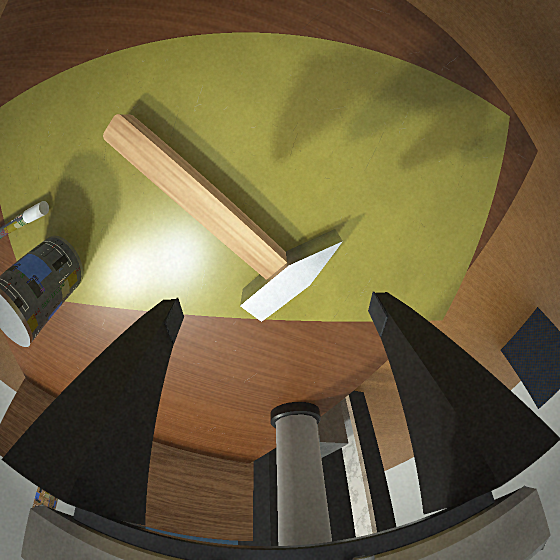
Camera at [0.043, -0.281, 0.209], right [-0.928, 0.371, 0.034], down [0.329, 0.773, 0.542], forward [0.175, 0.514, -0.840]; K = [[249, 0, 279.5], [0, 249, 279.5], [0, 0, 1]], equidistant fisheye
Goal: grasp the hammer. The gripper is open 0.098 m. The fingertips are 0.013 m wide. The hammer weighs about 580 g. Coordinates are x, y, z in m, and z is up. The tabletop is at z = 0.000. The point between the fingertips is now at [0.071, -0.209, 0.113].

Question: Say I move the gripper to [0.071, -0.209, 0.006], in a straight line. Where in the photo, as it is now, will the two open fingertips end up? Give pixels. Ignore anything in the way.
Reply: [217, 230] and [329, 226]

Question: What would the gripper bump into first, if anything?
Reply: The hammer

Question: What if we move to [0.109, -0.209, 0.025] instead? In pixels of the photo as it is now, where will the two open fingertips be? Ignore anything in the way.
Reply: [176, 255] and [290, 250]

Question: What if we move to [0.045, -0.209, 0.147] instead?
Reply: [210, 344] and [444, 328]

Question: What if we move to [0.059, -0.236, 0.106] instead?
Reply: [174, 248] and [377, 242]

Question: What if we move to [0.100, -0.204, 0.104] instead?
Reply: [154, 317] and [318, 314]
